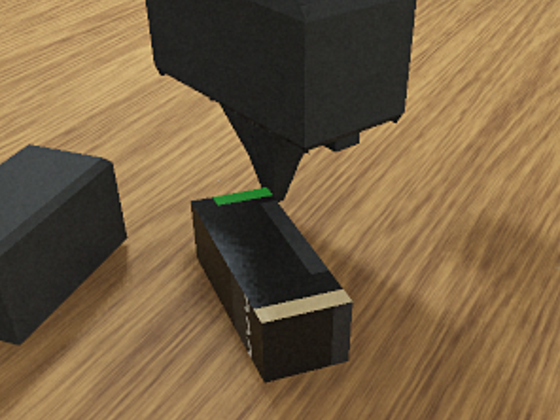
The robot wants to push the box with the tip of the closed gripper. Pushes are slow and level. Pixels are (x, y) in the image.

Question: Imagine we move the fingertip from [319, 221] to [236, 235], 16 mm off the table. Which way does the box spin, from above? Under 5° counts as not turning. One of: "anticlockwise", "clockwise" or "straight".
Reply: anticlockwise

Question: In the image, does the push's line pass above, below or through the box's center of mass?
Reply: Above it

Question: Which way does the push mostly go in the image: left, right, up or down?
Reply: left
